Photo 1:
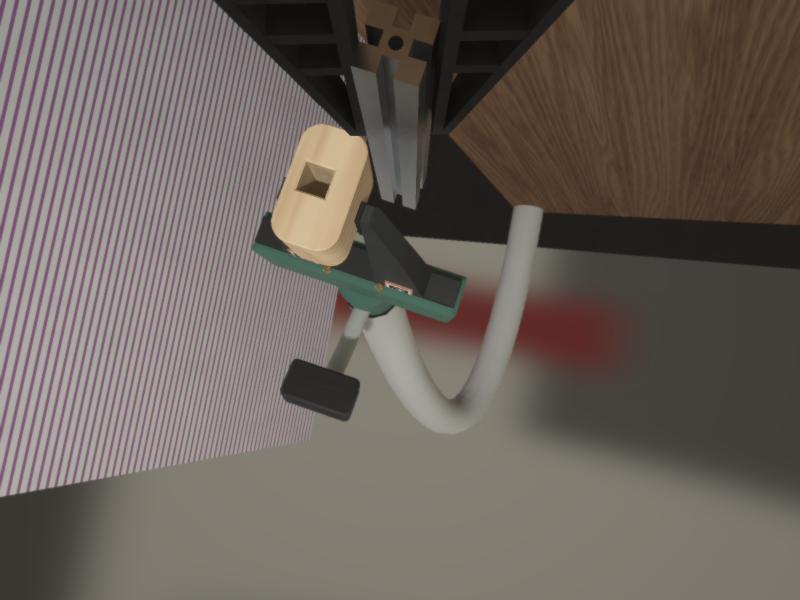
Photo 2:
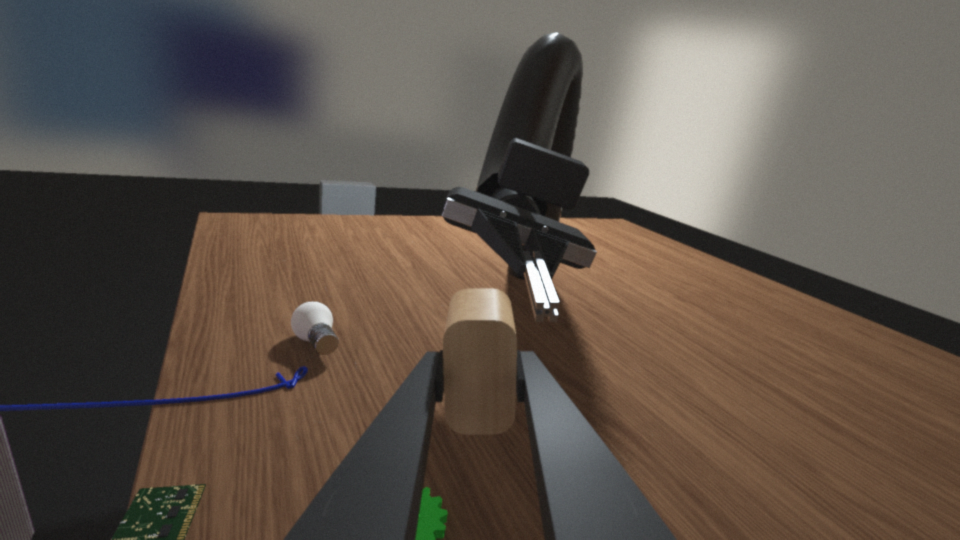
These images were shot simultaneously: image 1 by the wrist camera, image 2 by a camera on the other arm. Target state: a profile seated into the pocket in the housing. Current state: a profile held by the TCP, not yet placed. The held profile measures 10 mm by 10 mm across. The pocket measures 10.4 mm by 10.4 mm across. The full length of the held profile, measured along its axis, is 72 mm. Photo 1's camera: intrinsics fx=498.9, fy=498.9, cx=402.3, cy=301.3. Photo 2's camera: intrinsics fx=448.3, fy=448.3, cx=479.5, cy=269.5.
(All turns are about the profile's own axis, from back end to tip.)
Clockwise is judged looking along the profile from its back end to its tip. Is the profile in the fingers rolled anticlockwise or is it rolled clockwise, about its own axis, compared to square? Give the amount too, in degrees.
19.2° clockwise
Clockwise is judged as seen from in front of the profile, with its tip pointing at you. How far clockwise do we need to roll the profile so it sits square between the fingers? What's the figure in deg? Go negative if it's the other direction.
19.2
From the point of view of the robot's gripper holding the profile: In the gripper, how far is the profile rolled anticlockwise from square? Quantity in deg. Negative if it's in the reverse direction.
-19.2
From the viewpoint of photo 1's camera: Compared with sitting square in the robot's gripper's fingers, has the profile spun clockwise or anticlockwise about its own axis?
Clockwise
